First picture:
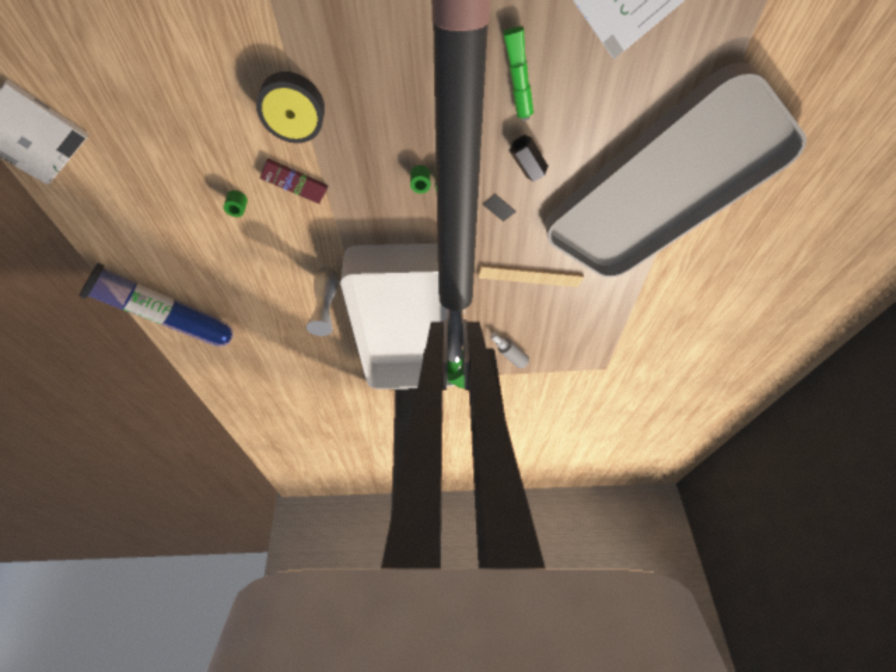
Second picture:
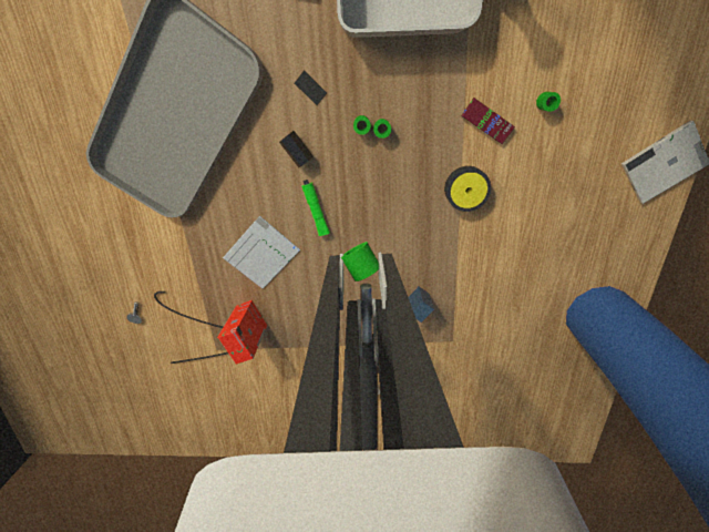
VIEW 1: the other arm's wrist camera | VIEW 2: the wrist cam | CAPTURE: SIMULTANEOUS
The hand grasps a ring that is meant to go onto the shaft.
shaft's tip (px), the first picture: (454, 356)
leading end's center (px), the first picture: (451, 363)
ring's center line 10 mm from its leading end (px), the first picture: (461, 369)
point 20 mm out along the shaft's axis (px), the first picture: (454, 381)
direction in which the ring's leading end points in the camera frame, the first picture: [-0.47, -0.34, -0.81]
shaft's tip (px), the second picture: (365, 286)
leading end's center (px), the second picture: (367, 273)
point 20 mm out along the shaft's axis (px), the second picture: (365, 253)
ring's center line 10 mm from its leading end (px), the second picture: (358, 257)
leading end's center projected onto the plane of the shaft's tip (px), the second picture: (368, 284)
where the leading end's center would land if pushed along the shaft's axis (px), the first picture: (451, 354)
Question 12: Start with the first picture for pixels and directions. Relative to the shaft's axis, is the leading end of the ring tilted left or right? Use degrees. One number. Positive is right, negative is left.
-28
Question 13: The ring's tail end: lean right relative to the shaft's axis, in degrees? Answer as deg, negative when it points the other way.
28
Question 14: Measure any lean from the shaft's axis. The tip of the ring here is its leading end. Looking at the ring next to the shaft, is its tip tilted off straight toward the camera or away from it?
Its tip is tilted off toward the camera.
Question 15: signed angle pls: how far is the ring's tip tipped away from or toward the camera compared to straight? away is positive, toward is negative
-17°
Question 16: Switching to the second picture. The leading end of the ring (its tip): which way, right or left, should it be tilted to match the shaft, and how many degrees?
Left, 29°
